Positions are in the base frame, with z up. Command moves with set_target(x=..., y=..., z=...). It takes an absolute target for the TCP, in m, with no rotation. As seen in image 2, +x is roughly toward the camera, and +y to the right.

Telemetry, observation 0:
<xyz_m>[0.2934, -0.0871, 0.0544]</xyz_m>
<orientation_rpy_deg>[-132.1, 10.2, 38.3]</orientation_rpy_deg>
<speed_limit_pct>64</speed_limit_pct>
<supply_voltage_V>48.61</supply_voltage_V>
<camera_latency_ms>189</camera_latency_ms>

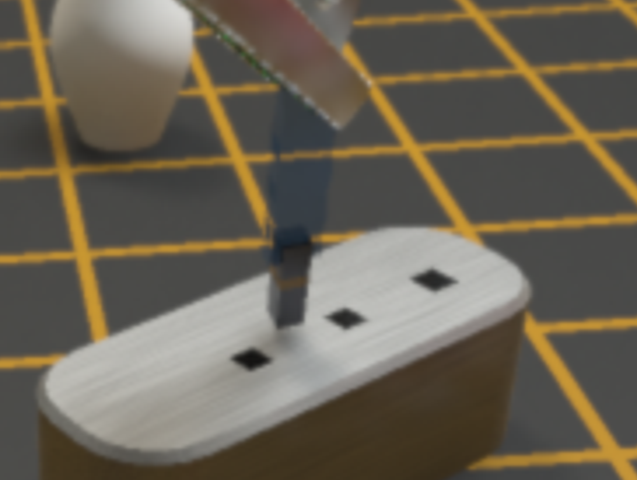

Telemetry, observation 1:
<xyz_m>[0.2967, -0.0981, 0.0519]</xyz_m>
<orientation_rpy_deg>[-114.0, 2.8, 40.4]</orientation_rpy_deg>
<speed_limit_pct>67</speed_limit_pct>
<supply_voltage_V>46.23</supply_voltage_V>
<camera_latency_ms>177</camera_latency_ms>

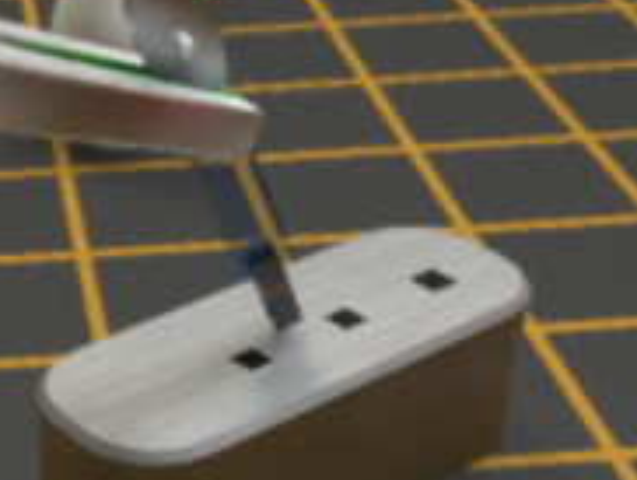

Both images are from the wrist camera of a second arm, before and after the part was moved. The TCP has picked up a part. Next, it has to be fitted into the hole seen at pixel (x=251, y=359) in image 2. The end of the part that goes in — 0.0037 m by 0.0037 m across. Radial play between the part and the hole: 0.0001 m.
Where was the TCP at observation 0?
[0.2934, -0.0871, 0.0544]
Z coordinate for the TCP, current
0.0519 m
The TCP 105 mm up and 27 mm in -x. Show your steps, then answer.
Now at [0.2967, -0.0981, 0.0519]
Move by [-0.0270, 0.0000, 0.1050]
x: 0.2967 - 0.0270 = 0.2697
y: -0.0981 + 0.0000 = -0.0981
z: 0.0519 + 0.1050 = 0.1569
Answer: set_target(x=0.2697, y=-0.0981, z=0.1569)
